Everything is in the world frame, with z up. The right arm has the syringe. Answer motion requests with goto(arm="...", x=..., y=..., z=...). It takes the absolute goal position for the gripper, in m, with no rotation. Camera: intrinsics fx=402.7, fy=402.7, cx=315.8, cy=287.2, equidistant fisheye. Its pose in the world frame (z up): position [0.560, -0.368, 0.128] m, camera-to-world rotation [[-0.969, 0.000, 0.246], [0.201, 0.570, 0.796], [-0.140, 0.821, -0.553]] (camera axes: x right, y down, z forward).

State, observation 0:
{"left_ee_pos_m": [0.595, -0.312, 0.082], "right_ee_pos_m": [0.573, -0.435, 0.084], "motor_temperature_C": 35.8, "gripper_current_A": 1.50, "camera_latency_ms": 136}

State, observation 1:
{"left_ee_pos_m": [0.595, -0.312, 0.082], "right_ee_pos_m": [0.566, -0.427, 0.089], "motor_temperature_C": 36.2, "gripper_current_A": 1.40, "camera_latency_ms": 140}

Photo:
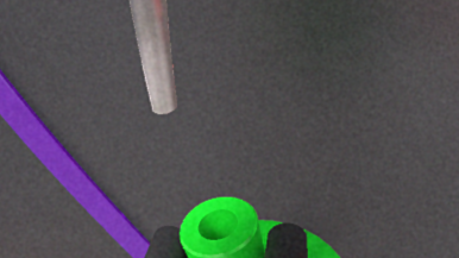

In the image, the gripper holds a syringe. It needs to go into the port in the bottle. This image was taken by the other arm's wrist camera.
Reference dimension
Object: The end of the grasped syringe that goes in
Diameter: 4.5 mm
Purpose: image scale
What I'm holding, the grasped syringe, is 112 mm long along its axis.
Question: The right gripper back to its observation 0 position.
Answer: goto(arm="right", x=0.573, y=-0.435, z=0.084)
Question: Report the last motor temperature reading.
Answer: 36.2 C
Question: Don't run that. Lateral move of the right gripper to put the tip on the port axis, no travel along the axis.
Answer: goto(arm="right", x=0.563, y=-0.426, z=0.091)
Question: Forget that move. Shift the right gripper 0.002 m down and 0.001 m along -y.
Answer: goto(arm="right", x=0.566, y=-0.428, z=0.087)
